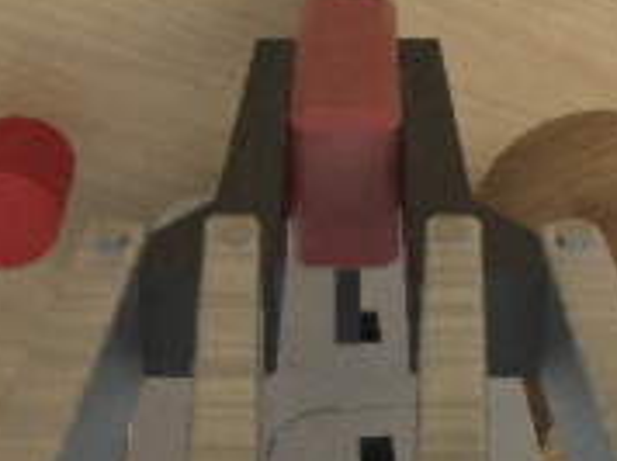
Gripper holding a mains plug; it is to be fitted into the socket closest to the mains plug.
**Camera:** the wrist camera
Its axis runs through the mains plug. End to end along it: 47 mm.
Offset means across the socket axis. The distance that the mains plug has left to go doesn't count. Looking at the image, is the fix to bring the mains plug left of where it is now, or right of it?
The fix is to bring it right.
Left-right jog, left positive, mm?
-2.0 mm
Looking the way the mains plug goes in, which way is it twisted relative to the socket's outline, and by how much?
Clockwise, 4°
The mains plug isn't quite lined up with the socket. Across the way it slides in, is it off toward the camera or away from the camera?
toward
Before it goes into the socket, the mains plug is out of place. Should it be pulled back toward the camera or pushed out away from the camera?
Pushed out
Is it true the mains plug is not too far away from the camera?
Yes
